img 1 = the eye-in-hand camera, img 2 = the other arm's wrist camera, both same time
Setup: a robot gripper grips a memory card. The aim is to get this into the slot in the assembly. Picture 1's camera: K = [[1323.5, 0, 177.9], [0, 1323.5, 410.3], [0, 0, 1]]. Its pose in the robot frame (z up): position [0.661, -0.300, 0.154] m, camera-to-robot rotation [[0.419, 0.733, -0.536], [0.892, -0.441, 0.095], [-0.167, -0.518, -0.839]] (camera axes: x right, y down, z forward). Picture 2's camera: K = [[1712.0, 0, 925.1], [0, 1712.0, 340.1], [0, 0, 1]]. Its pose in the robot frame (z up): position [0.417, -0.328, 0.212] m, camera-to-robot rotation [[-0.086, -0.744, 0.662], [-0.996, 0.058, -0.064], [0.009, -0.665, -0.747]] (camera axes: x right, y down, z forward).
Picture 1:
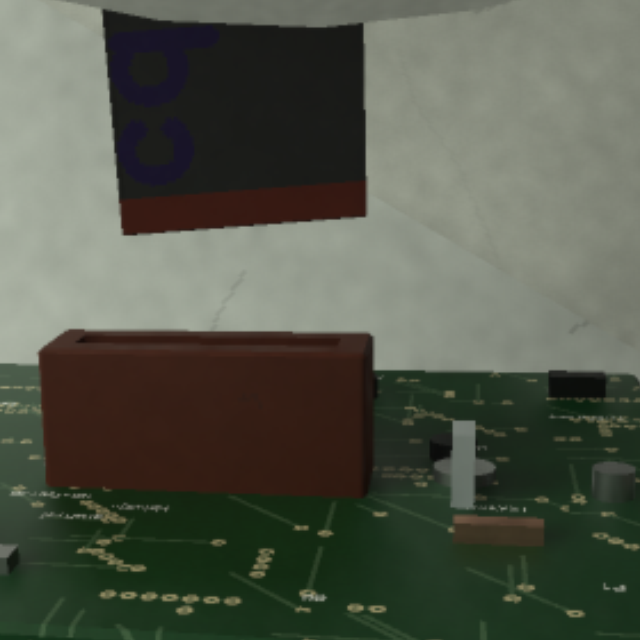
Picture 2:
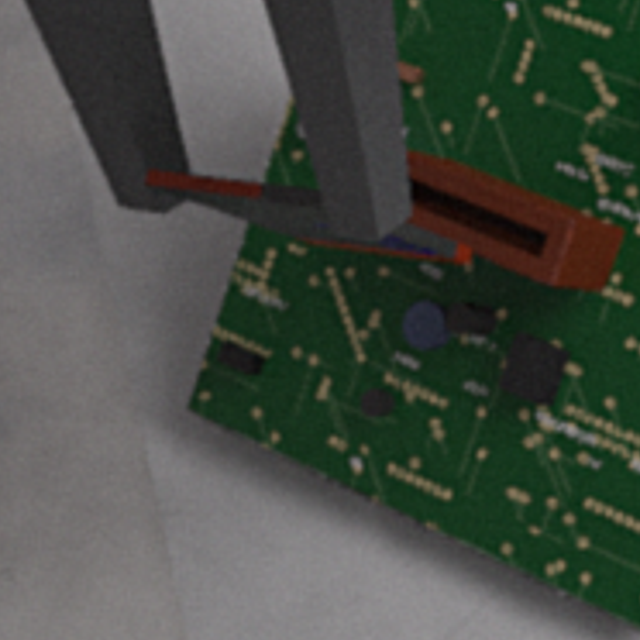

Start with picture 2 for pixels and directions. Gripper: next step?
Swing the memory card's rear end 7 deg toward the bottom of the picture and 2 deg to the far side, pivoting on its leading end. Twist it 13 deg clockwise, as seen from its rear end. Move the memory card 5.7 mm toward the top of the picture and 4.1 mm to the near side. Then slide it straight in.
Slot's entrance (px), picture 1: x=206, y=340
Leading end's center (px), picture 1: x=243, y=224
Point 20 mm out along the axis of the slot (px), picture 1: x=200, y=129
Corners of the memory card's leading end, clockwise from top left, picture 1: x=122, y=230, x=363, y=212, x=366, y=217, x=122, y=236
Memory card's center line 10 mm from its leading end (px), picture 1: x=238, y=122
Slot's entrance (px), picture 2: x=468, y=214
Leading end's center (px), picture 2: x=390, y=245
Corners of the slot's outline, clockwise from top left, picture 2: x=398, y=171, x=549, y=233, x=540, y=258, x=389, y=196
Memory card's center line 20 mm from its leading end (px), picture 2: x=297, y=211
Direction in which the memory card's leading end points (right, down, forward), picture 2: [0.25, 0.15, 0.96]
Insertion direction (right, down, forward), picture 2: [0.31, 0.03, 0.95]
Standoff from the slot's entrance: 10.4 mm
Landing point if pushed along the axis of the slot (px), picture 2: x=436, y=252
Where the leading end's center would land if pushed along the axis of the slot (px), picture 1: x=245, y=327
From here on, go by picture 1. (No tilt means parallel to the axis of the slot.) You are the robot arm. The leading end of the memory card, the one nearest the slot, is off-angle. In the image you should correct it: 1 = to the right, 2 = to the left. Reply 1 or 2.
2
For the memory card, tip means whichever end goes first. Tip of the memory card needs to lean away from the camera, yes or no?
No
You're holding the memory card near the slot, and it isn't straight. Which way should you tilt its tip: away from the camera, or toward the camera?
toward
